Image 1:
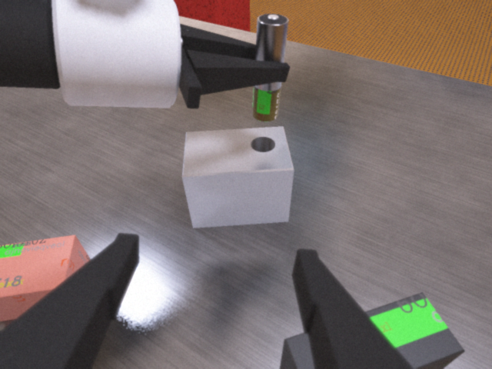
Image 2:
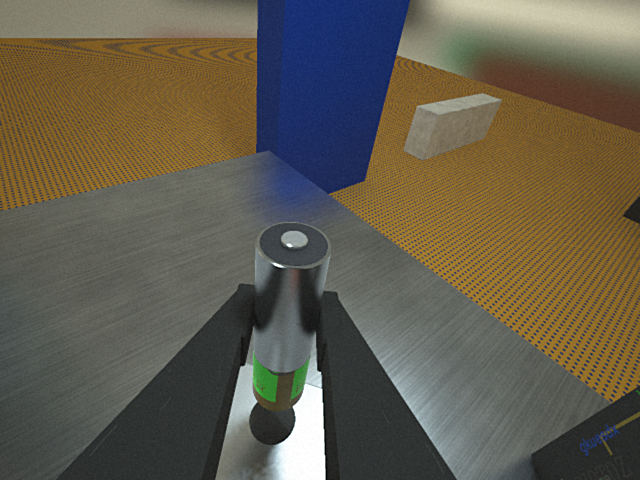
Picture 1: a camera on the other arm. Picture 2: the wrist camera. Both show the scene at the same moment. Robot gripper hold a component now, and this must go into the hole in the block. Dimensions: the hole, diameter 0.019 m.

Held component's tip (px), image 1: (264, 114)
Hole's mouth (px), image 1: (263, 144)
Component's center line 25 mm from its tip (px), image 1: (267, 82)
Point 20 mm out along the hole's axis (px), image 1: (263, 122)
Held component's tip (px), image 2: (278, 385)
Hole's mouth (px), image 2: (272, 418)
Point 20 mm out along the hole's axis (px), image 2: (274, 396)
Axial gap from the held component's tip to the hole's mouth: 27.3 mm
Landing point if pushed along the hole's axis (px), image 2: (275, 417)
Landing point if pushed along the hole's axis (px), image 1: (264, 144)

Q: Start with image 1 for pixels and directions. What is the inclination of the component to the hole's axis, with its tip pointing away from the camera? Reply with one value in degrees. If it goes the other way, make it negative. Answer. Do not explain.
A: -1.1

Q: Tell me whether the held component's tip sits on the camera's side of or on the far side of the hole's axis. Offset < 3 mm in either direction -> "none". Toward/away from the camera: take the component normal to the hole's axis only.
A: none

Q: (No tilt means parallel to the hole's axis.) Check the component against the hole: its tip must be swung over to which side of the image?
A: Right

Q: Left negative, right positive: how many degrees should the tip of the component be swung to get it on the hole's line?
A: 3.1°
